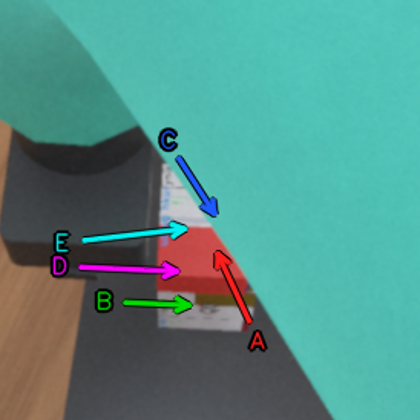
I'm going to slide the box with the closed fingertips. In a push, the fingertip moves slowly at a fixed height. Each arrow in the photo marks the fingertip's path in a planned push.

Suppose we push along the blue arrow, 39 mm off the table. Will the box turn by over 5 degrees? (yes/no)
yes
